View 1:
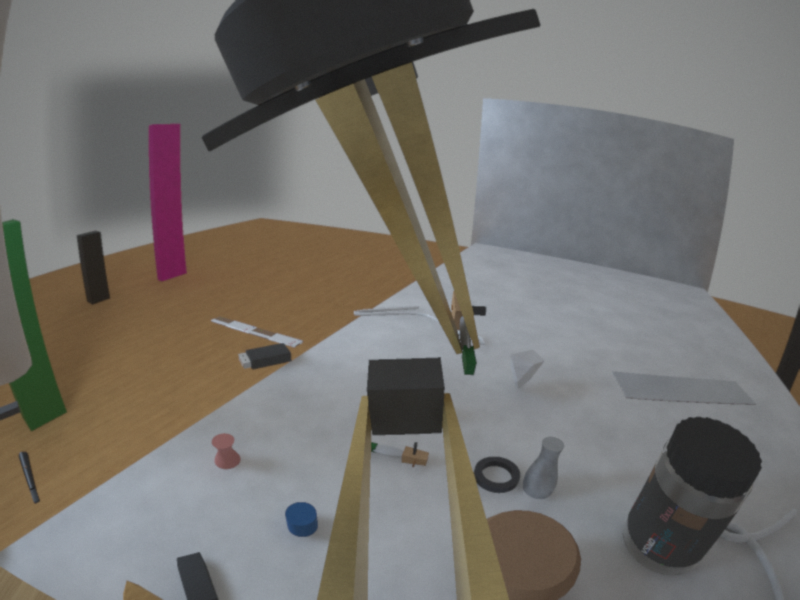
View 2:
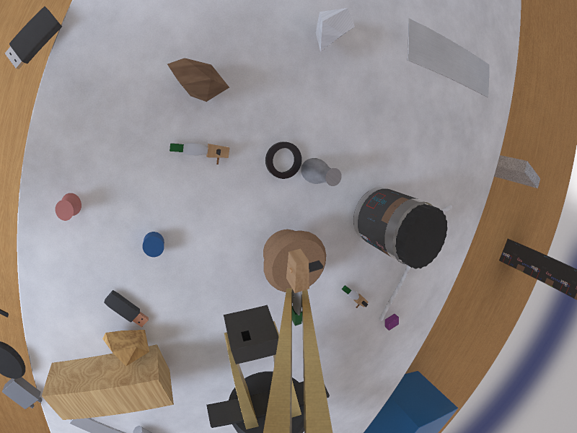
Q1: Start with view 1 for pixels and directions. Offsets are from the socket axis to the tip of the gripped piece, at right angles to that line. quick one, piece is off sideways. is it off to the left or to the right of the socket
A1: to the right

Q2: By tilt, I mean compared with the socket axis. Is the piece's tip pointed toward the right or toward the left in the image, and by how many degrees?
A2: Toward the left, 2°

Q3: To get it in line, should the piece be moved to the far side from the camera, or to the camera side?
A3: To the camera side, 4 mm.

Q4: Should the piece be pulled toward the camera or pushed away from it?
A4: pulled
